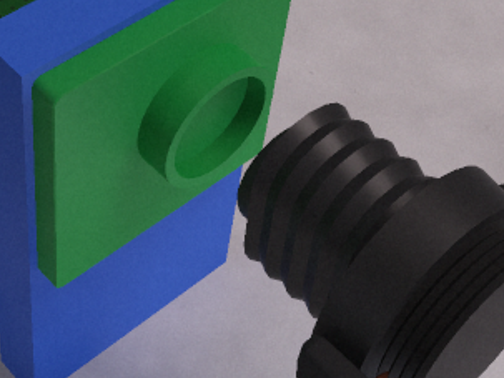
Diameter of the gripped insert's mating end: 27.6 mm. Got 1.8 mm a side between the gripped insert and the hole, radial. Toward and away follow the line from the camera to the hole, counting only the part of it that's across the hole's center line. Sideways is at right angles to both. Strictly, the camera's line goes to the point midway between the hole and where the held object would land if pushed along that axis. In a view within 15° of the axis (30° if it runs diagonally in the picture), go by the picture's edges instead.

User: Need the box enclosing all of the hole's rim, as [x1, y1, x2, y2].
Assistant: [174, 76, 265, 178]
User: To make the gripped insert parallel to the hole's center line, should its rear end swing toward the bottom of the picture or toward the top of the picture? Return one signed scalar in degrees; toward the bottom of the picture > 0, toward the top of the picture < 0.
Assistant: 0
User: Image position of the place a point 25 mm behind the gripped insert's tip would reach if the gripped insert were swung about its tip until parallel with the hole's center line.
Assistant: [355, 234]
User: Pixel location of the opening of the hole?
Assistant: [221, 128]
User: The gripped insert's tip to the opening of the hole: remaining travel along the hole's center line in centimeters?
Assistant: 1.9 cm
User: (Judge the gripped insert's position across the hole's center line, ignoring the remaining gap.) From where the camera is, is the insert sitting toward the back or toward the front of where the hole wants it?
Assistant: front
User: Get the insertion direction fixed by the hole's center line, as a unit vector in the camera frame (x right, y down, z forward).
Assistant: [-0.65, -0.56, 0.51]
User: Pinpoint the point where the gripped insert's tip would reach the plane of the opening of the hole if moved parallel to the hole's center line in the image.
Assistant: [222, 122]
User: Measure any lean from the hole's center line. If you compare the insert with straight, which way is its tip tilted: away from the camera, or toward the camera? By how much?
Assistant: Away from the camera, 3 degrees
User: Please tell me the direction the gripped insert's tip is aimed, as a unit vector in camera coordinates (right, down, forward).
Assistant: [-0.63, -0.55, 0.55]
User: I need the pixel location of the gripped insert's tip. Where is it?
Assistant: [276, 168]
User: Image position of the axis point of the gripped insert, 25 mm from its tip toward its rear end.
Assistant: [354, 233]
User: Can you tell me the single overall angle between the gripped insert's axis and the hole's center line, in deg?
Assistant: 3
